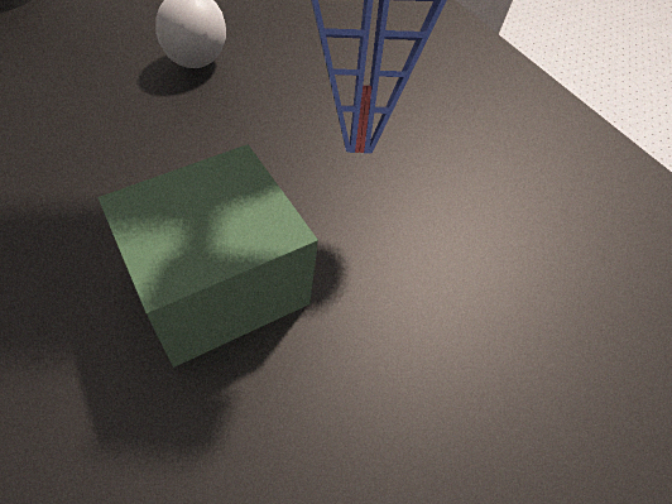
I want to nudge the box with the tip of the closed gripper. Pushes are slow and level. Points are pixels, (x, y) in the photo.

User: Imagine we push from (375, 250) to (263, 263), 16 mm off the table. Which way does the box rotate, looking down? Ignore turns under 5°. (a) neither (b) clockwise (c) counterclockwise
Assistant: a

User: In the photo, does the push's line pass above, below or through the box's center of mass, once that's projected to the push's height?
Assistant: Through it

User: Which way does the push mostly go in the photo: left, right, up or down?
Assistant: left
